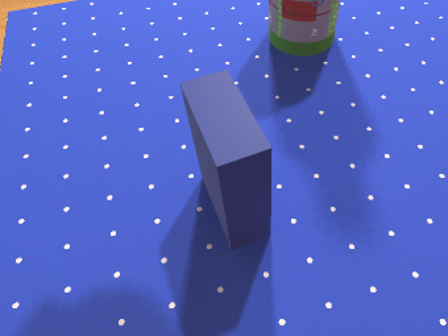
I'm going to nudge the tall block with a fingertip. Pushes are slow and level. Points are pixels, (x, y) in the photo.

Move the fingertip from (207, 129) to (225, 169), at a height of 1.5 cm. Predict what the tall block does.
It slides along with almost no turn.
